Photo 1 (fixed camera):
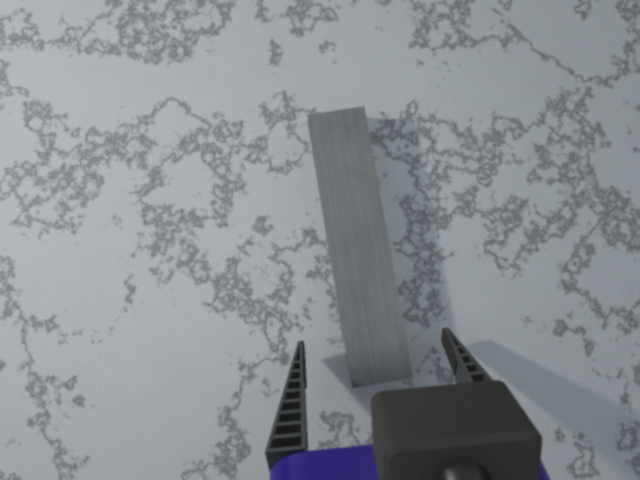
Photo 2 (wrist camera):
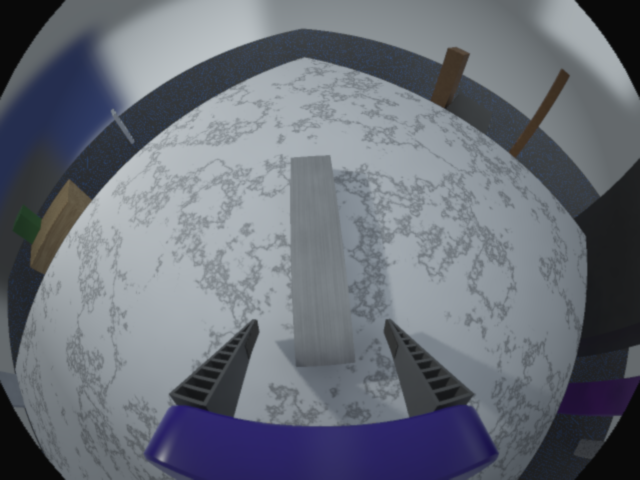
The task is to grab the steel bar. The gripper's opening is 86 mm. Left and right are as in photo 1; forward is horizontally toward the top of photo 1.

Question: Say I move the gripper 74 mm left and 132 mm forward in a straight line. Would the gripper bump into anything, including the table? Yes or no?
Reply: Yes
